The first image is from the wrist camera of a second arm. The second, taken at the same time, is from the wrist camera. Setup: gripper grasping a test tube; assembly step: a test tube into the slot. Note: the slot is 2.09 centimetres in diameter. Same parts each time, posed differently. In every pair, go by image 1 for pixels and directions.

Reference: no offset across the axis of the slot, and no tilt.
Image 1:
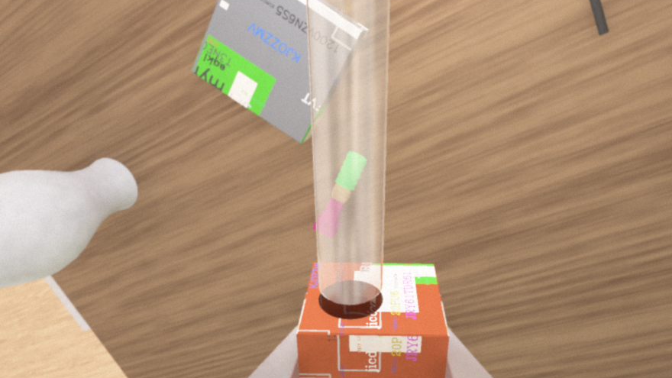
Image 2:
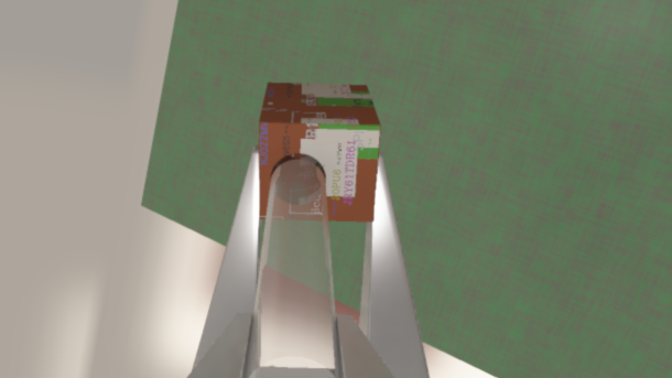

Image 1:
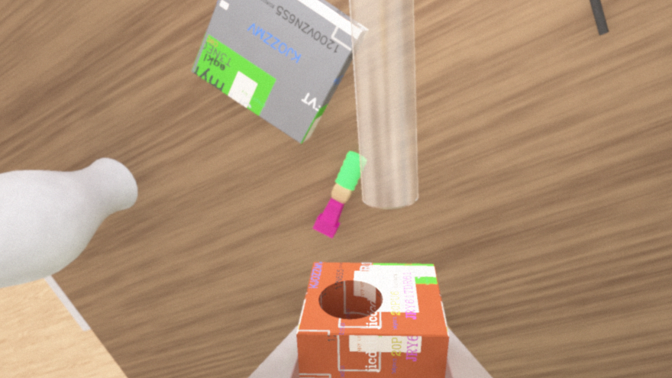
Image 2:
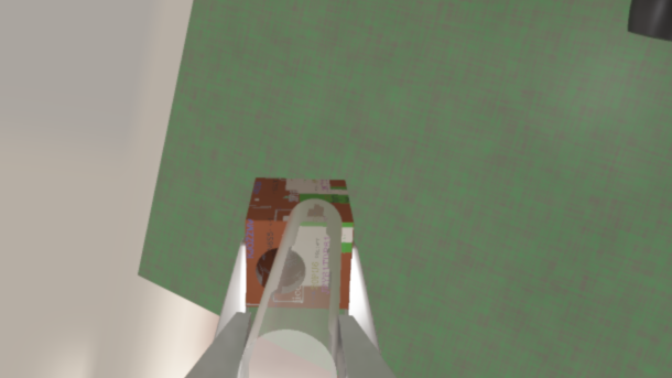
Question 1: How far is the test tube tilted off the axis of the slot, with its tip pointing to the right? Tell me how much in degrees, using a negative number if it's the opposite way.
4
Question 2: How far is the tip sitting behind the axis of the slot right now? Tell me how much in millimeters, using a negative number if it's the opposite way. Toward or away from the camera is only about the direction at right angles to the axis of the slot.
29
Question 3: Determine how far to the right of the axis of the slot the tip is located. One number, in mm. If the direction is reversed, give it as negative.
13
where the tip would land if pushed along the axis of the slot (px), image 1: (388,252)
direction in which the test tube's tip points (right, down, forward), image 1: [0.05, 0.94, 0.33]

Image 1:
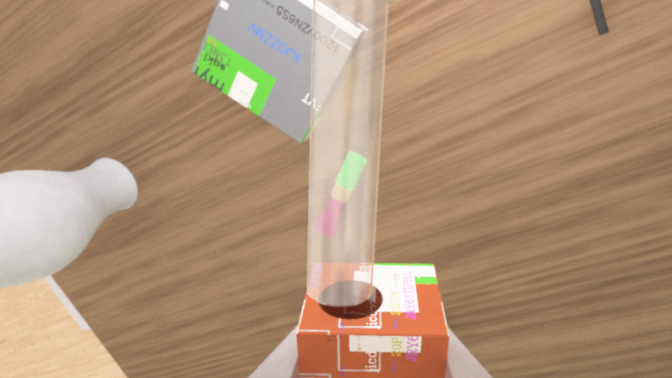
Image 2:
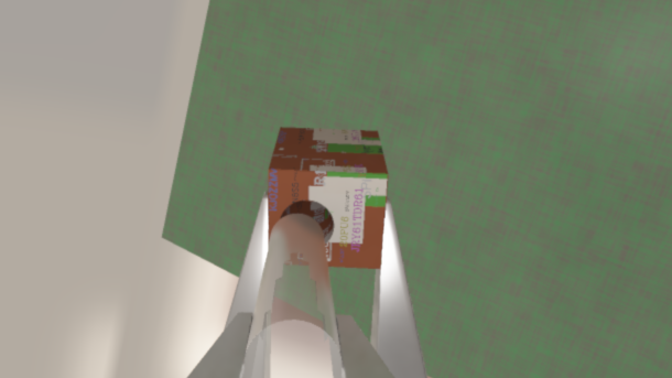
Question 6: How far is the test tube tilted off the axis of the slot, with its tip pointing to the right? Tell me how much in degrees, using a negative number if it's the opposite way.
-3
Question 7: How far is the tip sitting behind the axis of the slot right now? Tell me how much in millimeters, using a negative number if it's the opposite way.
-4
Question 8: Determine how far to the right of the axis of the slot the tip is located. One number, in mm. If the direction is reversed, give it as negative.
-4
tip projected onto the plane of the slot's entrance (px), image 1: (339,305)
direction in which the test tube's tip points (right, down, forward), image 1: [-0.05, 0.97, 0.22]

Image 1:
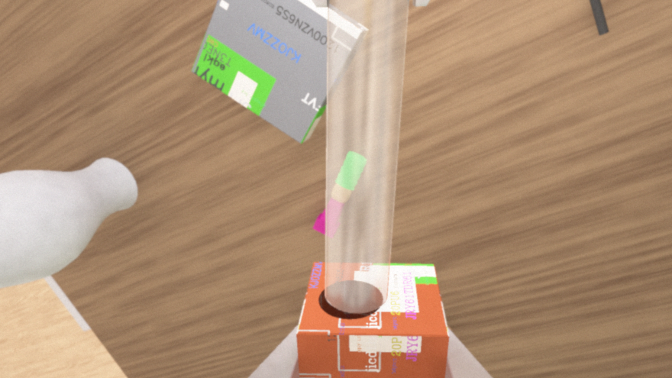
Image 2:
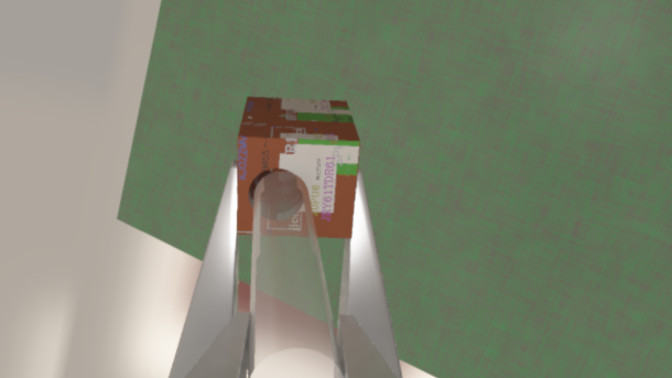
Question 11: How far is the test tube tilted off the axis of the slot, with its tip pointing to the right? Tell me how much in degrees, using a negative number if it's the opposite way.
-2
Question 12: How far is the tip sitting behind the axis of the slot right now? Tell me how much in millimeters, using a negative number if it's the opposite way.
0
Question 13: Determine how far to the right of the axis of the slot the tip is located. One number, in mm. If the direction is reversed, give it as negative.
2
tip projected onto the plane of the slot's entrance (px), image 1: (356,298)
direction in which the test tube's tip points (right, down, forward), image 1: [-0.05, 0.92, 0.39]
